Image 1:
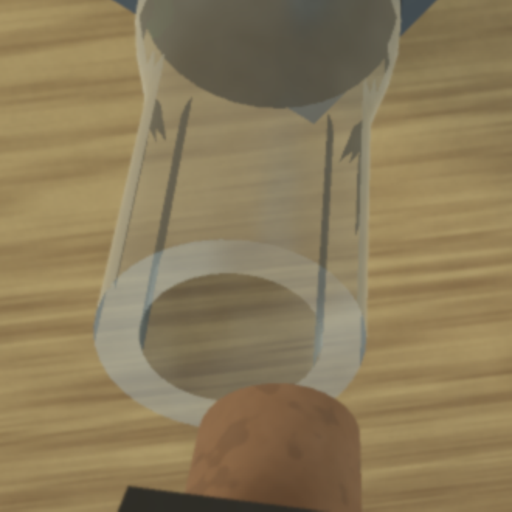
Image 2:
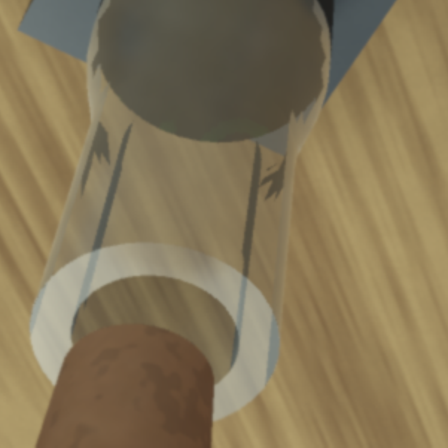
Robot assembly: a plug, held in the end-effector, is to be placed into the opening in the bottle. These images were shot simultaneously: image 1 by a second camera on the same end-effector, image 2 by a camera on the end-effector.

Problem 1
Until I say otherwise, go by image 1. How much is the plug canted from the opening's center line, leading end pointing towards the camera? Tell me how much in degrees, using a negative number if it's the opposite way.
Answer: 1

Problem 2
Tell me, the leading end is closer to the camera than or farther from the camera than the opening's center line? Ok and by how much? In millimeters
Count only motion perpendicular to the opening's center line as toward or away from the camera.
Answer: 0.3 mm farther

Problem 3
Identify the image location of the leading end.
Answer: (279, 437)

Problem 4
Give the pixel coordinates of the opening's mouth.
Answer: (231, 339)

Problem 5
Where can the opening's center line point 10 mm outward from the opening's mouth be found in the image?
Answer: (217, 455)

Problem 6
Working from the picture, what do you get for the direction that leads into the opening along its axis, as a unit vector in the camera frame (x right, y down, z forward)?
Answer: [-0.08, -0.57, 0.82]

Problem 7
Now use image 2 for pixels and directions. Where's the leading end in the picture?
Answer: (137, 380)

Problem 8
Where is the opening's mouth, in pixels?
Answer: (155, 339)

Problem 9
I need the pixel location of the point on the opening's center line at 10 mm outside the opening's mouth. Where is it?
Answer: (134, 443)

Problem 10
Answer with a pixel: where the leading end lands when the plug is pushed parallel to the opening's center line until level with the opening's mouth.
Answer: (154, 300)

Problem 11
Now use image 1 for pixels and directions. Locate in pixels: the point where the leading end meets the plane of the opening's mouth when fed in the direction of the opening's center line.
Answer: (287, 346)
